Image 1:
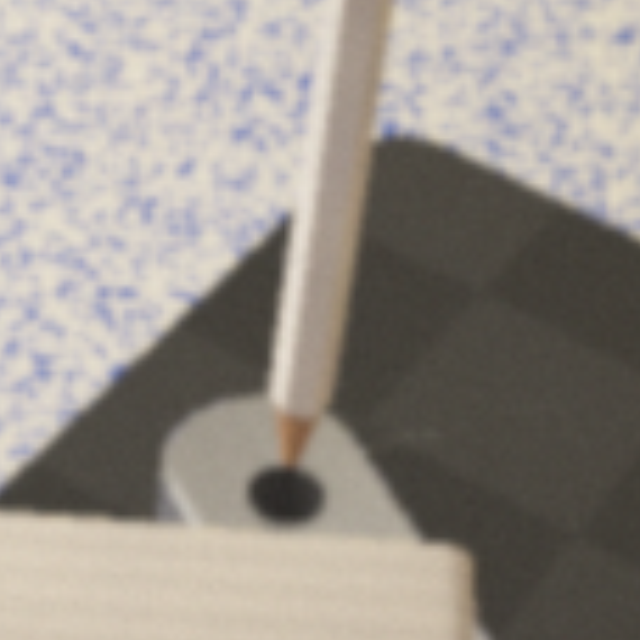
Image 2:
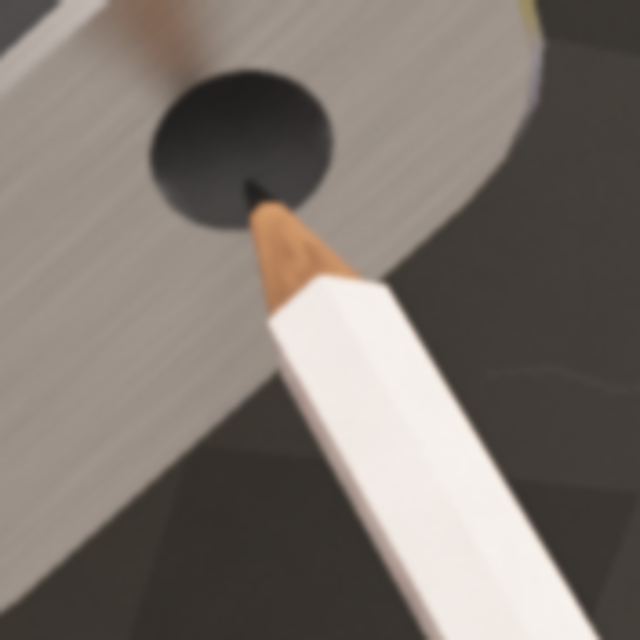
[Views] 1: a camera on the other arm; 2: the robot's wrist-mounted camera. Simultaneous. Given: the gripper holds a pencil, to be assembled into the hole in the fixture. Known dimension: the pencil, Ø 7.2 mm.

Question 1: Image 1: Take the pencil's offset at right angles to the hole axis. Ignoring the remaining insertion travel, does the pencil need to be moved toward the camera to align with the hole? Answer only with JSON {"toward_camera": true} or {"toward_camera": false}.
{"toward_camera": false}
